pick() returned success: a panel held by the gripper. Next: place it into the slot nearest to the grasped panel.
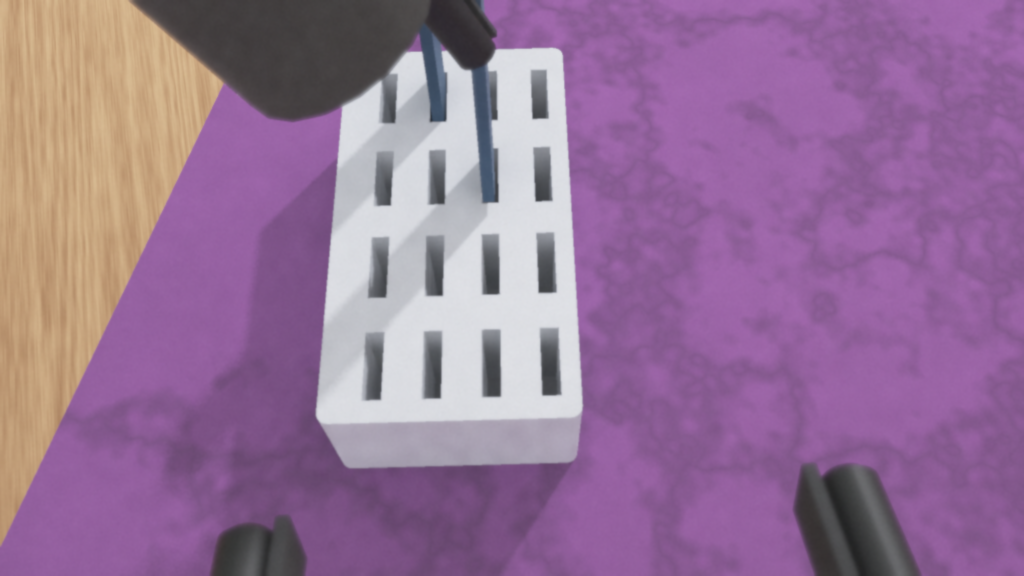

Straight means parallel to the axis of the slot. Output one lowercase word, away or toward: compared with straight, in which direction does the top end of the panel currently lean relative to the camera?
away
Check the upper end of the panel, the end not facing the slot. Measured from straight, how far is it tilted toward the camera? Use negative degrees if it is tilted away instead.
-4°
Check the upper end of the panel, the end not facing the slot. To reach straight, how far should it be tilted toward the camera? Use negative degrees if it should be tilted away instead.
4°
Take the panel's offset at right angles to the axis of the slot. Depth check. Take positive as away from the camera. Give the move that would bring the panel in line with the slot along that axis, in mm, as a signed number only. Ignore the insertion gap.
+2.5
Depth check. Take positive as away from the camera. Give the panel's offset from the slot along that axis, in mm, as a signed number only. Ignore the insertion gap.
-2.5
